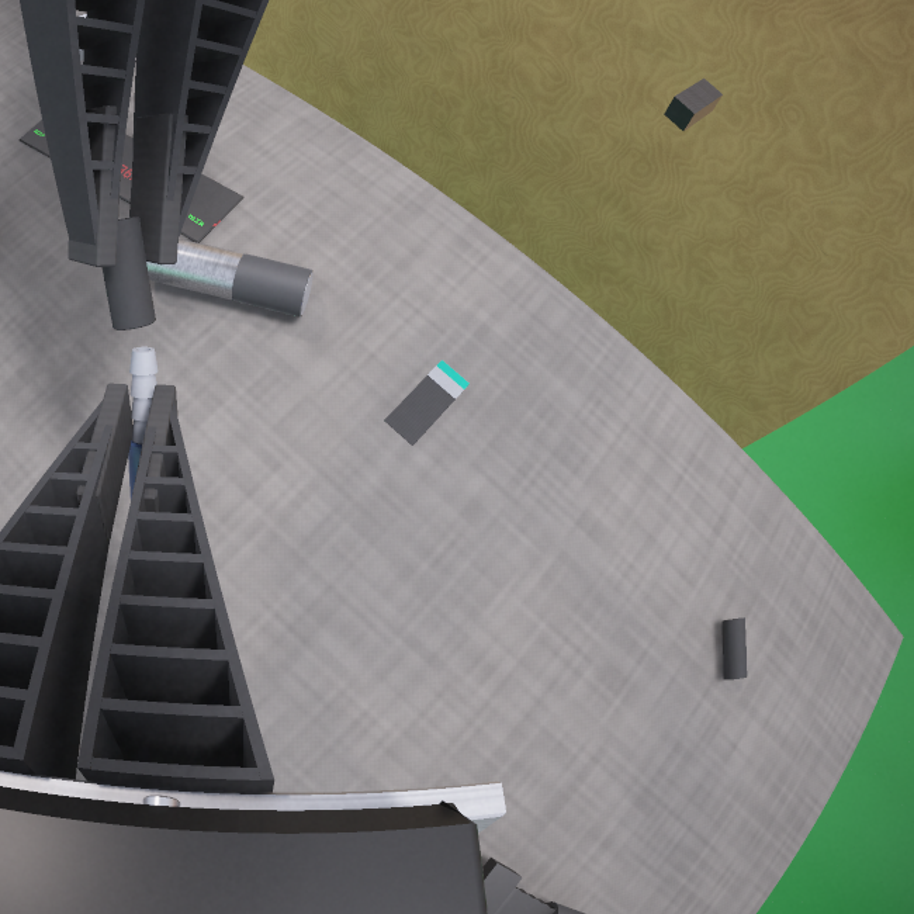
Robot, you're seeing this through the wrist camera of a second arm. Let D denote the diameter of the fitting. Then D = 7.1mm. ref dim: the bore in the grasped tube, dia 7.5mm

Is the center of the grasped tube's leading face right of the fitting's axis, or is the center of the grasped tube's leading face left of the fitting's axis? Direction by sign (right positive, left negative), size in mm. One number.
-2.1
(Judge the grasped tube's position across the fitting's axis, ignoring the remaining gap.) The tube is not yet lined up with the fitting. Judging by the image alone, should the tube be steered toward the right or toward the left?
Toward the right
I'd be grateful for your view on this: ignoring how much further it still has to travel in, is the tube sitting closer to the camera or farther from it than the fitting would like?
farther
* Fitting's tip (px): (143, 349)
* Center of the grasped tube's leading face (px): (134, 324)
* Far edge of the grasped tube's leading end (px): (134, 320)
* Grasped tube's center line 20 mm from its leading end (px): (120, 245)
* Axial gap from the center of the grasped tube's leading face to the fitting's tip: 5.6 mm
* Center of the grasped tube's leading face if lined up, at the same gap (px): (143, 327)
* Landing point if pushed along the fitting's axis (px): (135, 346)
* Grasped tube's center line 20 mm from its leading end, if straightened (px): (134, 244)
